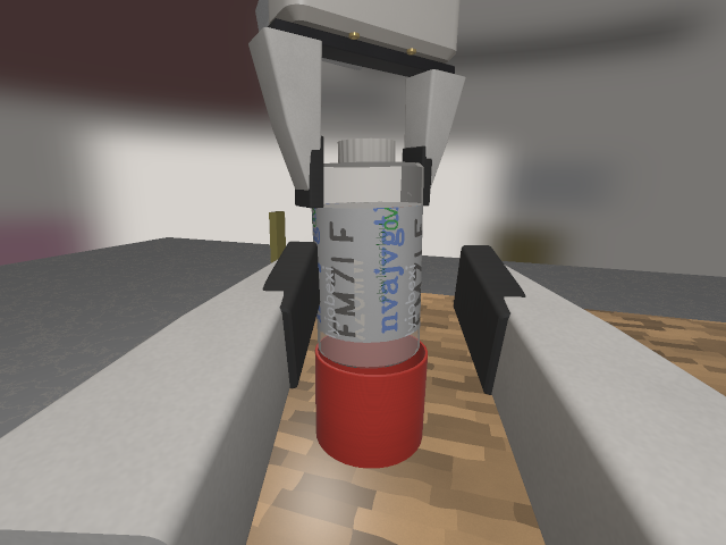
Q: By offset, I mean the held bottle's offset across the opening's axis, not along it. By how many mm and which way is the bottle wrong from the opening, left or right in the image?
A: 1.6 mm left
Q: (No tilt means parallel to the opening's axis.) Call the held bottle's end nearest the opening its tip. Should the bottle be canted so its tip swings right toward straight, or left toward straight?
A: Left
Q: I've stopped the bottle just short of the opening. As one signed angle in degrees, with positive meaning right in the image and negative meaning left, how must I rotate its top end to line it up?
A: 2.0°
